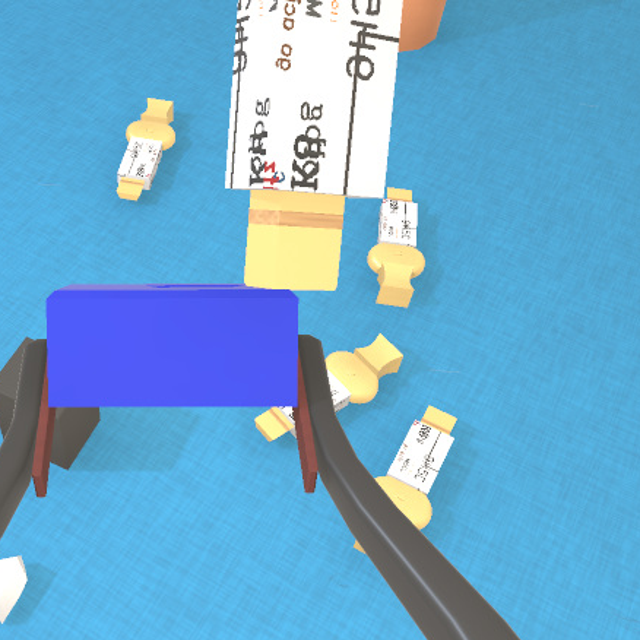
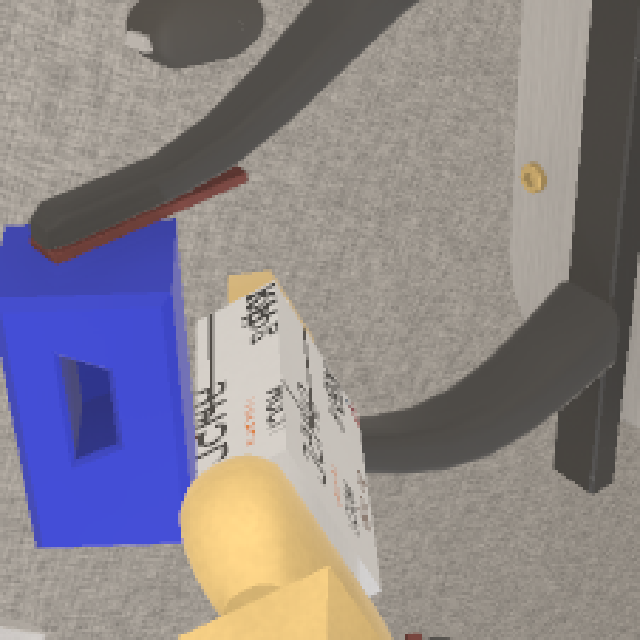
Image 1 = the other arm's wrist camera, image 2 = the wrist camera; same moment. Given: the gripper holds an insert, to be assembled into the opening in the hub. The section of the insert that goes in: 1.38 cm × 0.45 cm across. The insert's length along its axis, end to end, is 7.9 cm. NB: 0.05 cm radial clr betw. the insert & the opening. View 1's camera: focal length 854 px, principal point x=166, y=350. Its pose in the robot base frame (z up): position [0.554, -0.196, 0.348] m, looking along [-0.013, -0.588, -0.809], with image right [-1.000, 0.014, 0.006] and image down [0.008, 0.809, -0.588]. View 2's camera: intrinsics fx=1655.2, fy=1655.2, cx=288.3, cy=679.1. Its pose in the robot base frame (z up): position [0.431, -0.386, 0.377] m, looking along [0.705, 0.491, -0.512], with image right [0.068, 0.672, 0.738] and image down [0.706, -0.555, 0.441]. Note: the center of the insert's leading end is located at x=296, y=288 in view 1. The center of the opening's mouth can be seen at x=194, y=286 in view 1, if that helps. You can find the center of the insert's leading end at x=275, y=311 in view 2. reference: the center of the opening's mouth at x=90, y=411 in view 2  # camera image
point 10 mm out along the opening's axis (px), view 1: x=194, y=223
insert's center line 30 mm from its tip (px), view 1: x=315, y=57
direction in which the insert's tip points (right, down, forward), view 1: [-0.06, 0.99, 0.15]
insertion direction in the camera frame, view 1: [0.01, 0.99, 0.13]
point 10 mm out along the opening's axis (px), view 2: x=84, y=461
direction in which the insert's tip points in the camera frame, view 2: [-0.04, -0.66, 0.75]
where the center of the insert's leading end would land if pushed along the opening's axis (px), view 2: x=275, y=307
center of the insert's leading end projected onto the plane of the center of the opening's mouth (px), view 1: x=296, y=294
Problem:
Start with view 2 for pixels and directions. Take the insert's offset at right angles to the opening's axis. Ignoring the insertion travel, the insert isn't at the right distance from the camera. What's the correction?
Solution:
Move it farther from the camera.
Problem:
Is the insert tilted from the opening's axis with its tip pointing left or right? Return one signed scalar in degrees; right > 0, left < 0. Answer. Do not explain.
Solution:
-1
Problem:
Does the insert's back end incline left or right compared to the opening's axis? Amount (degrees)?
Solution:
right, 1°
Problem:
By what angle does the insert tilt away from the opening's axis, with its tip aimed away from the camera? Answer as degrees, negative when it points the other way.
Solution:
4
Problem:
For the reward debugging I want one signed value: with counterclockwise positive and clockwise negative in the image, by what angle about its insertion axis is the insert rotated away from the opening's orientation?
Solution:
27°
